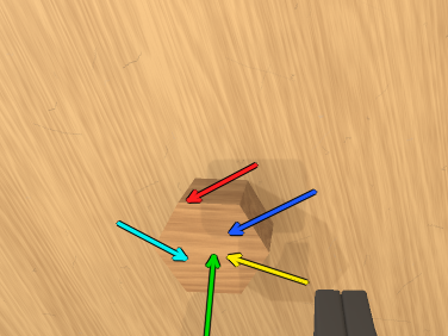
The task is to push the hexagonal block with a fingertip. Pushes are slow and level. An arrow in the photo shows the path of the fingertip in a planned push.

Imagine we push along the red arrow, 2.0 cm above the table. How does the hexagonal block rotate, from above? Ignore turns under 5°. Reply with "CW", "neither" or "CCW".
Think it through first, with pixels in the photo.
The push goes from (255, 165) to (189, 200).
In the photo, it goes mostly left.
The center of mass is at (217, 234).
The push's line passes above the center of mass.
Pushing left, above the center of mass, turns it counterclockwise.
Answer: CCW
